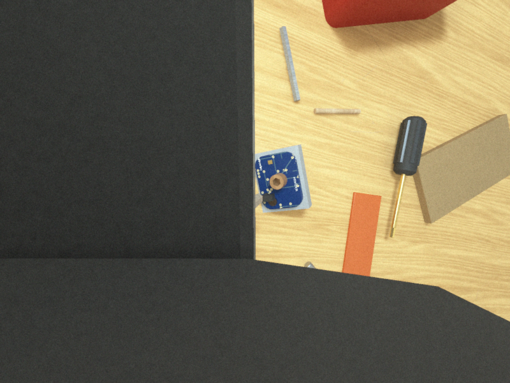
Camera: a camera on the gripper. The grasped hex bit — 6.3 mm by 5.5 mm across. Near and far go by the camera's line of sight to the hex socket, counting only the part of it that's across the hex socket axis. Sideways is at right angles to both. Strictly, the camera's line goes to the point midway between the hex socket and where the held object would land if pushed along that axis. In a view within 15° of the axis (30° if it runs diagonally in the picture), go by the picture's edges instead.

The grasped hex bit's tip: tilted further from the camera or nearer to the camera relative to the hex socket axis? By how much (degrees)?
Unclear from this view: somewhere between 4° nearer and 35° further. A closer look or another angle would help.
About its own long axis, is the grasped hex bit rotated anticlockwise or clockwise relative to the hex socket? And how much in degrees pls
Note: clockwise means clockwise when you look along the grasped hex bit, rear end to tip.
Hard to tell from this view: somewhere between 36° clockwise and 5° clockwise. I'd look again from closer, or from another side.
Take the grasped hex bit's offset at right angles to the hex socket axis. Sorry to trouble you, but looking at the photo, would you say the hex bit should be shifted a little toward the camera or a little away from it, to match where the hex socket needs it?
away
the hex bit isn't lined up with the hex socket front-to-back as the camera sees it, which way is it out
forward, toward the camera
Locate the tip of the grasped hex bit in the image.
(258, 198)
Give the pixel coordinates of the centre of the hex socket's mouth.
(276, 182)
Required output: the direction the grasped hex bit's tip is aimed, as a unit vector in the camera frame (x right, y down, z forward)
[0.25, -0.18, 0.95]
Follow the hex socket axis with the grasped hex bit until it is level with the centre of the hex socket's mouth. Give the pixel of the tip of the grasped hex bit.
(283, 182)
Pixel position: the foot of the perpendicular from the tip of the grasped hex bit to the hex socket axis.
(249, 197)
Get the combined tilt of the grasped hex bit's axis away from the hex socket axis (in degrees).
10
